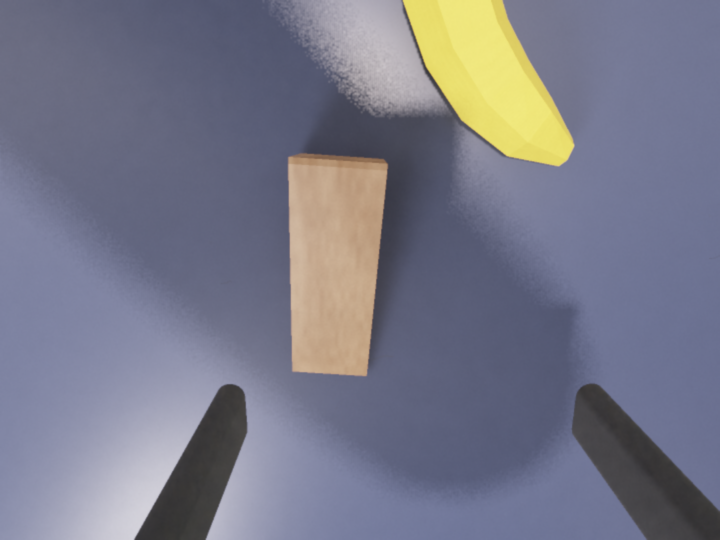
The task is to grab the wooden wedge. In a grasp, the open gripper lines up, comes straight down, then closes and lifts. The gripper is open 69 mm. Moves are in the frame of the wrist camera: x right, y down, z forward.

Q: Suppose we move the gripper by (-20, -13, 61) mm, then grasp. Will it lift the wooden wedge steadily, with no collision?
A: No

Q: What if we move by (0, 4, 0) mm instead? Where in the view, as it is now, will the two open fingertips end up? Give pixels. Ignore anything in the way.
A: (248, 428) and (570, 427)

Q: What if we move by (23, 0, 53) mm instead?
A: (358, 362) and (572, 362)

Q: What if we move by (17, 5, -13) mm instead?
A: (322, 455) and (693, 455)

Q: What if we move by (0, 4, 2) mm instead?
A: (249, 423) and (567, 423)

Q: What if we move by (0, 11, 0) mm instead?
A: (248, 461) and (571, 461)

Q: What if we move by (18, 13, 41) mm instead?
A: (340, 414) and (572, 414)

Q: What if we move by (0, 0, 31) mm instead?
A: (273, 377) and (523, 377)
